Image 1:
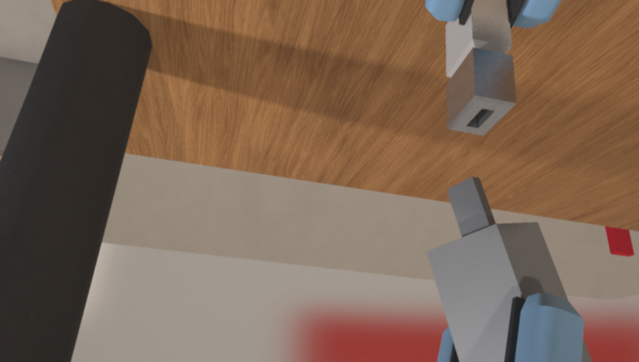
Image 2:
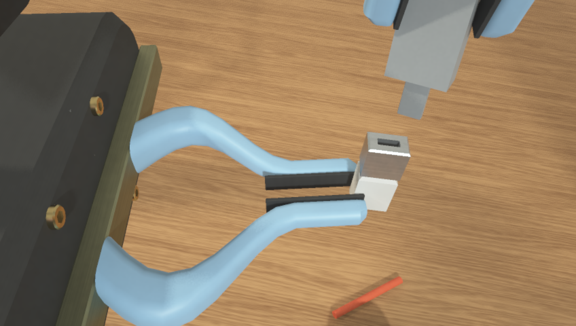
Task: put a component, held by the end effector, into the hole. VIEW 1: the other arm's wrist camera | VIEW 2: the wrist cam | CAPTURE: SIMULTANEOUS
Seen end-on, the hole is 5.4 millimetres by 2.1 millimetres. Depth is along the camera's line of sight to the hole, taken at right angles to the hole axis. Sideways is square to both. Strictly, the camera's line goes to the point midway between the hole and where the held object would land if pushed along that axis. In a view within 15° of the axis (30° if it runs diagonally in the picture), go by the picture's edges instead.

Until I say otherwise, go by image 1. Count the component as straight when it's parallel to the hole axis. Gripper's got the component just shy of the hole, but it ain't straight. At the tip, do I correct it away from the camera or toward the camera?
Away

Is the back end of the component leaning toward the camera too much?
No

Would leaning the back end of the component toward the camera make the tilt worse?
No

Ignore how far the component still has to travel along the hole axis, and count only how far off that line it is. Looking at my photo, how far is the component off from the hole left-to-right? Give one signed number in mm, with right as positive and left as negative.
-2.9 mm

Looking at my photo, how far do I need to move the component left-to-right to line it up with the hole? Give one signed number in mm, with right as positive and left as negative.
+2.9 mm

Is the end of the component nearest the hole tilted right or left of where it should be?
left

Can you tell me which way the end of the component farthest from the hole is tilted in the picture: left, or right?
Right
